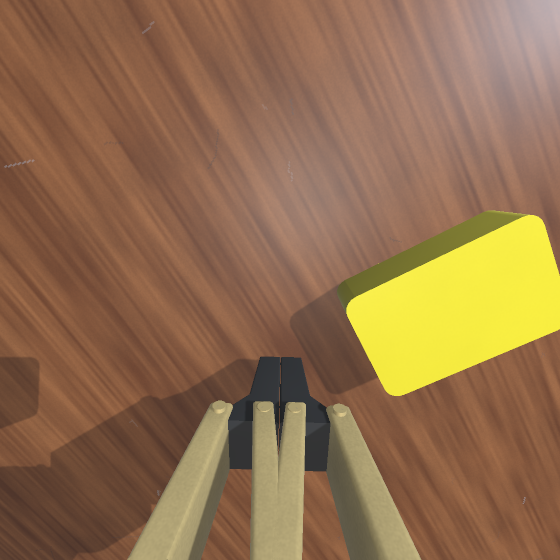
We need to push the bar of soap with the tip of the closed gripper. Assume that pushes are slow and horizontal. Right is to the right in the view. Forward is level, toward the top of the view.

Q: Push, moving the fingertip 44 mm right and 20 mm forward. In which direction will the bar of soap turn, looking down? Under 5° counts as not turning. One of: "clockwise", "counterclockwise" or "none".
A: none

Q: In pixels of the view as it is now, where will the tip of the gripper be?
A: [381, 337]
